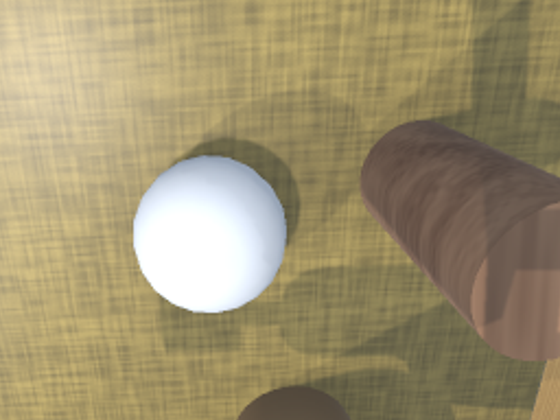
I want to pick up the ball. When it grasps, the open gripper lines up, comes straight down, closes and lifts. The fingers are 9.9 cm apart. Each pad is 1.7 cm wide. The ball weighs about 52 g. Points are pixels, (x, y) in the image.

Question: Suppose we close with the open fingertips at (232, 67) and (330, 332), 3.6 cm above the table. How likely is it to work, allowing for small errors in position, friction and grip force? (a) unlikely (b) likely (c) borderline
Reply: a
